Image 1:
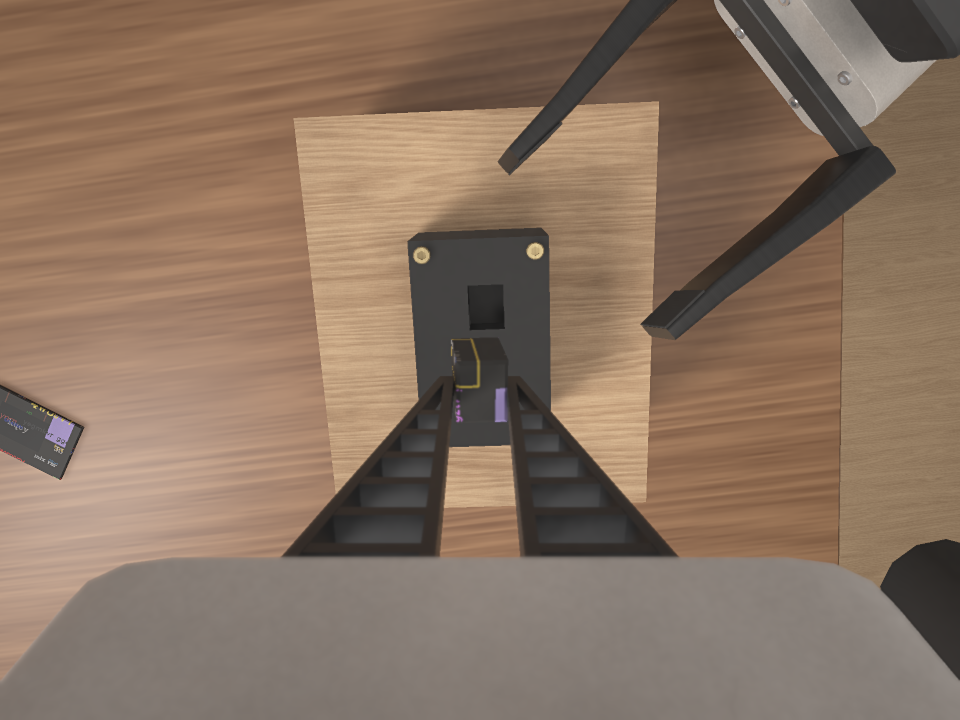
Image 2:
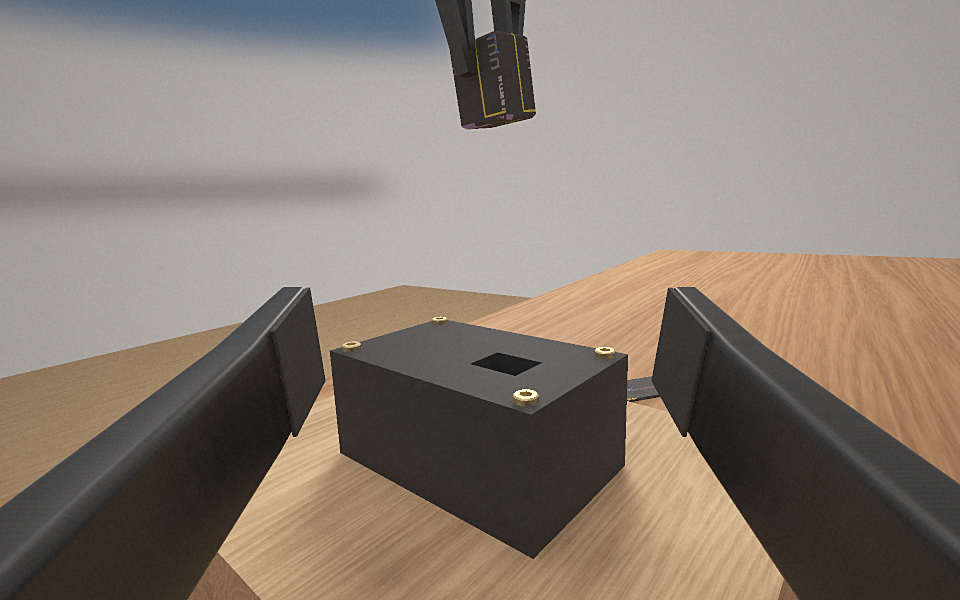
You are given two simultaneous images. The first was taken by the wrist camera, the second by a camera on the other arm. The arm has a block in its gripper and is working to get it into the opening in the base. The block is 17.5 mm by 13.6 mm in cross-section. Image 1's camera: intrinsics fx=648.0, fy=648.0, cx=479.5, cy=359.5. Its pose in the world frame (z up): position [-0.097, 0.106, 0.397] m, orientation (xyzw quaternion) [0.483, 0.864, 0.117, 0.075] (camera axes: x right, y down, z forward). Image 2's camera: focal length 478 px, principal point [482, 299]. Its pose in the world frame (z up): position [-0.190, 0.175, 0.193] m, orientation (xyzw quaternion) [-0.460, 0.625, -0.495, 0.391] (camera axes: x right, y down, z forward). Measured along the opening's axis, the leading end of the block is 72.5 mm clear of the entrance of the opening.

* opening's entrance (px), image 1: [486, 307]
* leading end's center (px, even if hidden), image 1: [474, 365]
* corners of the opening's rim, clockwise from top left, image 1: [467, 285], [503, 284], [504, 329], [469, 330]
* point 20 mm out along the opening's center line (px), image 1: [485, 318]
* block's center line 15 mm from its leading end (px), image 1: [479, 383]
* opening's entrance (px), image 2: [505, 363]
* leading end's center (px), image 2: [498, 123]
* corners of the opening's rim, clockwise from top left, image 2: [469, 364], [497, 352], [542, 362], [515, 376]
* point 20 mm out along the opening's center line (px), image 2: [504, 301]
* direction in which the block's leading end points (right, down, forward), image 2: [0.15, 0.96, 0.25]
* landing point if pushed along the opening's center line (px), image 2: [504, 359]
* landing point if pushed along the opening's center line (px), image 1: [479, 314]

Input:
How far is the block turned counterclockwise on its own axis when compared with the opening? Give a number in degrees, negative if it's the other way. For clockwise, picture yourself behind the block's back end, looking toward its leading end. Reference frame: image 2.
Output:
-2

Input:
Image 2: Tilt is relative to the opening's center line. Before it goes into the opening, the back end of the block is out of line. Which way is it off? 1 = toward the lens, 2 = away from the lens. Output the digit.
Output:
1

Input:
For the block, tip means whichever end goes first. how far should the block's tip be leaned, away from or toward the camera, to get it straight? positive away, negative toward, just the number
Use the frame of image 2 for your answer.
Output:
-3°

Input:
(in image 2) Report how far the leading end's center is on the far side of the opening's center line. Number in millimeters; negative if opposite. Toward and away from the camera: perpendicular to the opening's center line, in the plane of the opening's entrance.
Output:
4.0

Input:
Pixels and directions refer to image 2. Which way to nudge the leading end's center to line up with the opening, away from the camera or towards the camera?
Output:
towards

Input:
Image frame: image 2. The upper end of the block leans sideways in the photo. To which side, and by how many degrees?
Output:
Left, 7°

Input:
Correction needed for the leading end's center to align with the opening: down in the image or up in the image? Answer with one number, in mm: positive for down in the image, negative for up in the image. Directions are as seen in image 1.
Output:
-2.8

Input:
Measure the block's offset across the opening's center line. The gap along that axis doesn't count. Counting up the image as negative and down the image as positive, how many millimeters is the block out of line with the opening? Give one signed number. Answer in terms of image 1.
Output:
+2.8 mm
